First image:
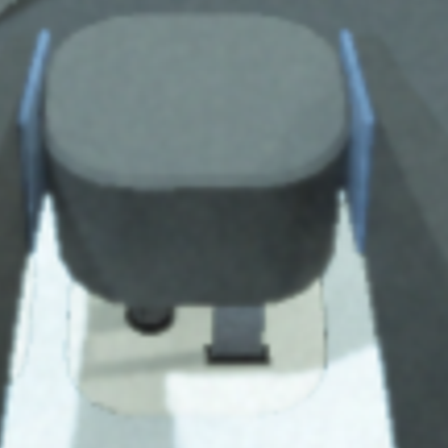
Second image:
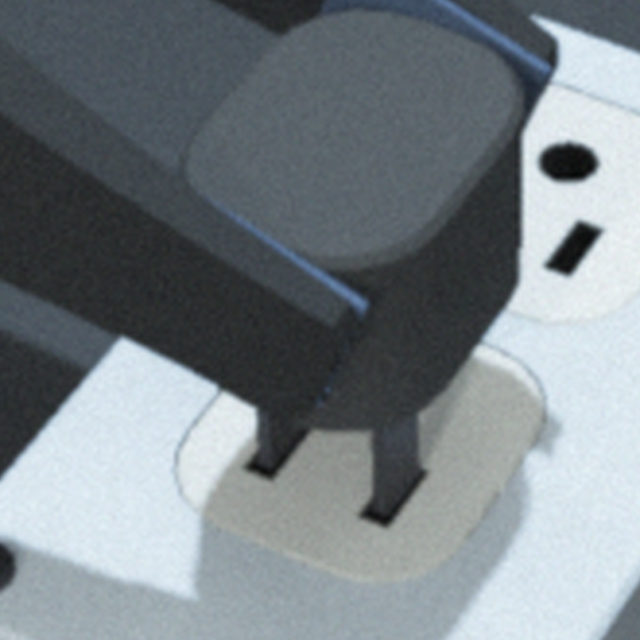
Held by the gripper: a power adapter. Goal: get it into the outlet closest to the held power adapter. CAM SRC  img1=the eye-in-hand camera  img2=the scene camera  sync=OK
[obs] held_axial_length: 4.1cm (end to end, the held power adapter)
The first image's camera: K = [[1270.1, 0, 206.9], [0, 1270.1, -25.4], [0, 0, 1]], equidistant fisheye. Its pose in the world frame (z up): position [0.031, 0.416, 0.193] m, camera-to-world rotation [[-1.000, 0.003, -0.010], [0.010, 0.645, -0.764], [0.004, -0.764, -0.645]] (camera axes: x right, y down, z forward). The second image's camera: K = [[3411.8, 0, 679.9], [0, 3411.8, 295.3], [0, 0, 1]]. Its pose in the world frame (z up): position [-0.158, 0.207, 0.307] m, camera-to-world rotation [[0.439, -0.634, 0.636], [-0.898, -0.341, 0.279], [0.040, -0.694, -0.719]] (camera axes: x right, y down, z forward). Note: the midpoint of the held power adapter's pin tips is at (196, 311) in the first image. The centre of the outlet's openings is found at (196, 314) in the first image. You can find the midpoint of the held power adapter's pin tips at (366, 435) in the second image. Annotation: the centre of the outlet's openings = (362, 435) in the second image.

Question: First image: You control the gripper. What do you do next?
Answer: It's lined up and straight, so guide it straight in.
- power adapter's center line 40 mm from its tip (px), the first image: (195, 95)
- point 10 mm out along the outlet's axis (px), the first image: (196, 268)
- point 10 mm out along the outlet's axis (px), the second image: (359, 365)
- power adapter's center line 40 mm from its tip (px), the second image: (352, 135)
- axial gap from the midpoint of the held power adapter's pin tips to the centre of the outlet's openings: 0 mm
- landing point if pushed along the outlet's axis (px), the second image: (366, 436)
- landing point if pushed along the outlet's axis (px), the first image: (196, 311)
